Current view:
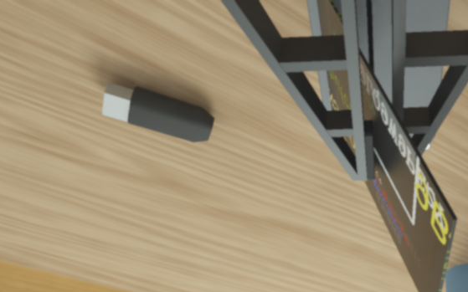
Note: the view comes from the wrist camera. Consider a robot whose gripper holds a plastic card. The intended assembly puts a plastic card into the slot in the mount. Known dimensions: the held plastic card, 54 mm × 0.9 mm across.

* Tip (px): (325, 54)
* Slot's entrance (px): (370, 51)
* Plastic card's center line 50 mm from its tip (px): (385, 170)
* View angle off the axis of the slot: 38.3 deg
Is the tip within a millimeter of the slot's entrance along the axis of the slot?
Yes
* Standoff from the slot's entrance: 0.8 mm
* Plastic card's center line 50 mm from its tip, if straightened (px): (320, 179)
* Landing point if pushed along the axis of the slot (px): (325, 52)
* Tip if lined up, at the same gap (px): (370, 53)
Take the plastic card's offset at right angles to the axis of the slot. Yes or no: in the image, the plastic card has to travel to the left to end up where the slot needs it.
No
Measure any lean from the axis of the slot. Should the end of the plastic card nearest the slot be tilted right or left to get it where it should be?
right
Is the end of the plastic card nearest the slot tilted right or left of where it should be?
left
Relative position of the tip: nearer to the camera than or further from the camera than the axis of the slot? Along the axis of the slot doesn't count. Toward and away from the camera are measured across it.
Further
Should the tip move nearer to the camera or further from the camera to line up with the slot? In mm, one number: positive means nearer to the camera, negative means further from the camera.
0.8
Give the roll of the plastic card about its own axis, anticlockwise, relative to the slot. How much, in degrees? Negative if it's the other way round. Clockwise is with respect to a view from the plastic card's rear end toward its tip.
0.1
